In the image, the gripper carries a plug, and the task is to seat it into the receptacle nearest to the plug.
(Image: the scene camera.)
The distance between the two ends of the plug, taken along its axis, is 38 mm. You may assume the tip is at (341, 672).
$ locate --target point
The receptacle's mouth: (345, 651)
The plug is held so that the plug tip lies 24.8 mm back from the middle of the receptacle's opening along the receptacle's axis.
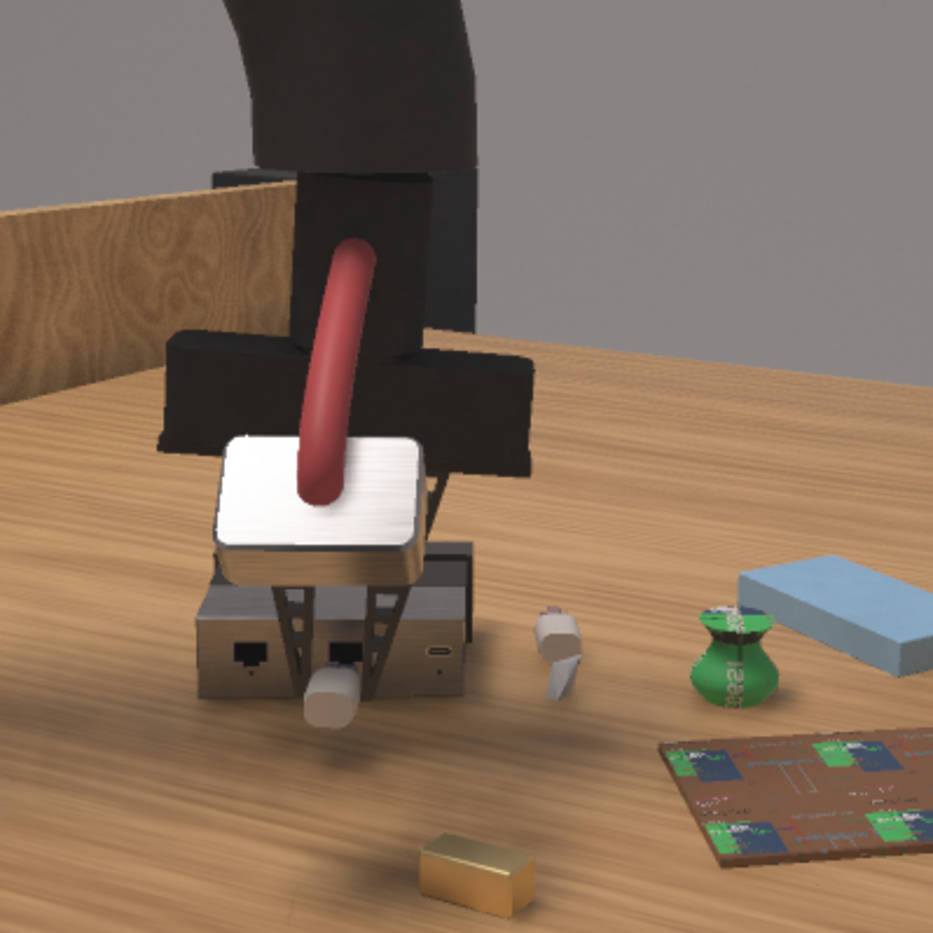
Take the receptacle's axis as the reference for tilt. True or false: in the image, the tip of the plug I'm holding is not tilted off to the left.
True
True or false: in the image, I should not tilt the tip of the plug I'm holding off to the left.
False
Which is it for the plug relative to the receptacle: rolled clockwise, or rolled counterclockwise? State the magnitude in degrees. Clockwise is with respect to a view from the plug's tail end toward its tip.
Clockwise, 4°
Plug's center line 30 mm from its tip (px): (331, 701)
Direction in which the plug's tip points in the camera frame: [-0.09, -0.23, 0.97]
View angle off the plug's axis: 21°
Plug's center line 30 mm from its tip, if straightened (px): (334, 702)
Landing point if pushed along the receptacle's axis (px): (345, 648)
